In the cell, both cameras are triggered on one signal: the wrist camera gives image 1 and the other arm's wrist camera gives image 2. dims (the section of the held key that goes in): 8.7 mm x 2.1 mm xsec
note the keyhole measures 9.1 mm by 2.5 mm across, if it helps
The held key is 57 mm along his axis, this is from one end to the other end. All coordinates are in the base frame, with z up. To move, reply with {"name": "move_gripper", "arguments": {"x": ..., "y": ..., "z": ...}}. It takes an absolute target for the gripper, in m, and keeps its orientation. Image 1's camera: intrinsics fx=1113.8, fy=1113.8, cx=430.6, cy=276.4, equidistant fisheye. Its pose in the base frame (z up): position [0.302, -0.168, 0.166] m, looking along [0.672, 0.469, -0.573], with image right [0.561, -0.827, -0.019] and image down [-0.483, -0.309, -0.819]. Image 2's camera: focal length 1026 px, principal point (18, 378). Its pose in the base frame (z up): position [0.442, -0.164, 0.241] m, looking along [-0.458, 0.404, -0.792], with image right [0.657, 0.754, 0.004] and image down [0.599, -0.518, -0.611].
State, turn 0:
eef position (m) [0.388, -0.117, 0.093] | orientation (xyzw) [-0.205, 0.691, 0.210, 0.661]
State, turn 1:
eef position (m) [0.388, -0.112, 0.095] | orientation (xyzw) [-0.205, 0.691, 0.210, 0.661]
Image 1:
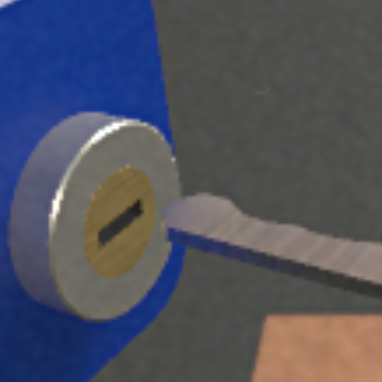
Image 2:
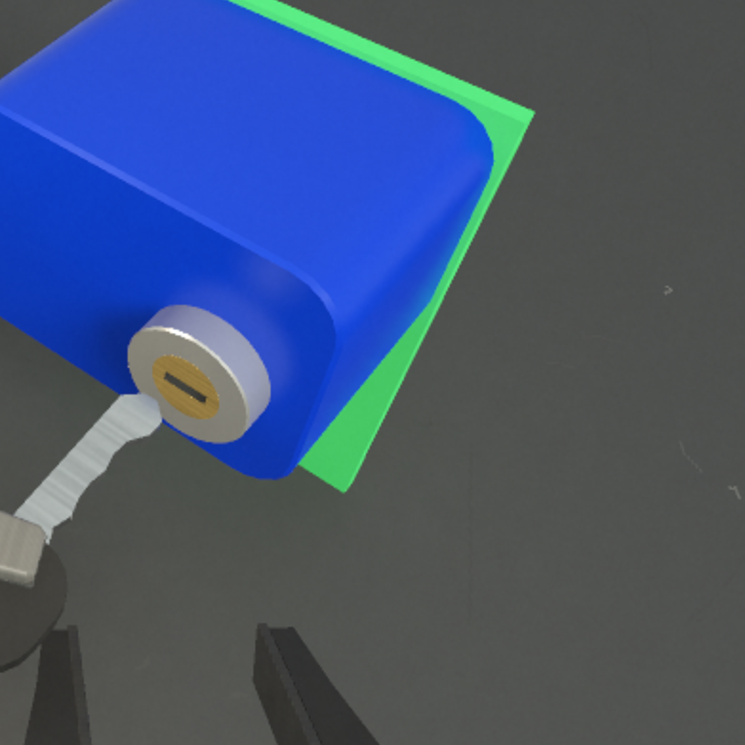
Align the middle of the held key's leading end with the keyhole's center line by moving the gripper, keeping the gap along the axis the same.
{"name": "move_gripper", "arguments": {"x": 0.389, "y": -0.112, "z": 0.090}}
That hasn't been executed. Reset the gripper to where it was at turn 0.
{"name": "move_gripper", "arguments": {"x": 0.388, "y": -0.117, "z": 0.093}}
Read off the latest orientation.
[-0.205, 0.691, 0.210, 0.661]
